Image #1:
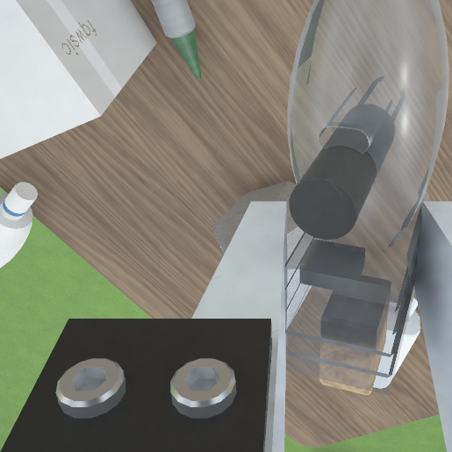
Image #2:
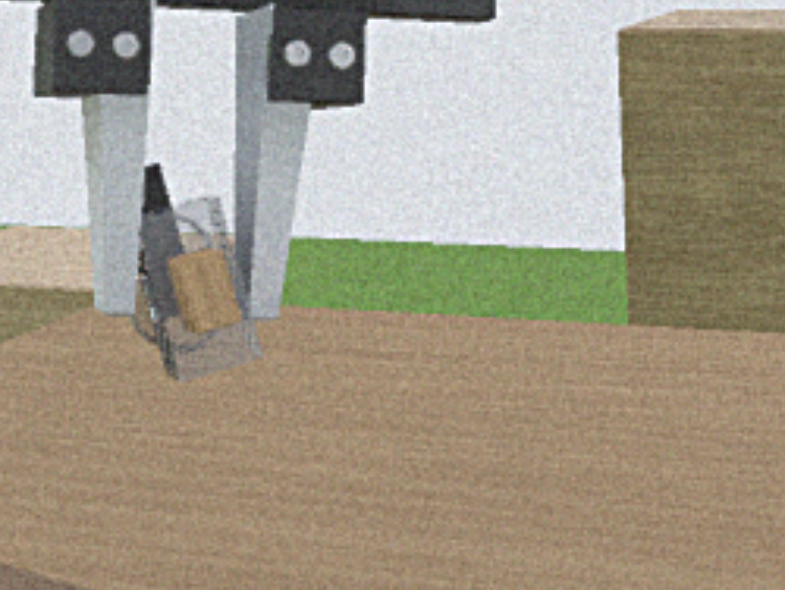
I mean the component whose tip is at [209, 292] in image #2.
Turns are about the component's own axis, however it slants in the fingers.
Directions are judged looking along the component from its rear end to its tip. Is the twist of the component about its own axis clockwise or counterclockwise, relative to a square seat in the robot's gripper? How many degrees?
18° clockwise
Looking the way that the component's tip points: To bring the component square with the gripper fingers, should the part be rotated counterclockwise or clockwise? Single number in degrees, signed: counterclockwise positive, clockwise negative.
+18
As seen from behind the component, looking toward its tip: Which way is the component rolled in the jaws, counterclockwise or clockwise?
clockwise
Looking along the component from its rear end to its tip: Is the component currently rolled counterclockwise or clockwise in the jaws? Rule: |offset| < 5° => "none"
clockwise
